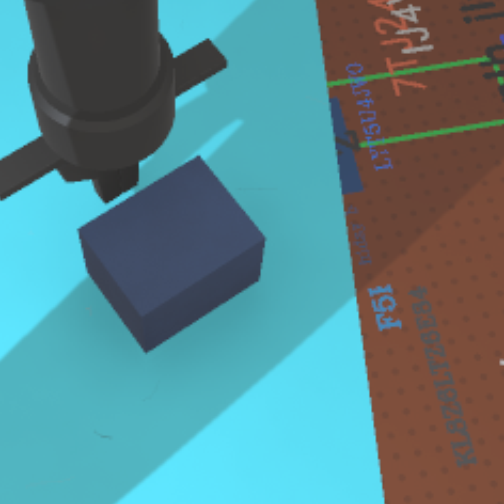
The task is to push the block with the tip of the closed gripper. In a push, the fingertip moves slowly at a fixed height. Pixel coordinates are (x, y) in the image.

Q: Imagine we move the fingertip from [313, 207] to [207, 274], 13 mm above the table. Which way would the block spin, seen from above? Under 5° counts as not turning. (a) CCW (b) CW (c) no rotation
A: b
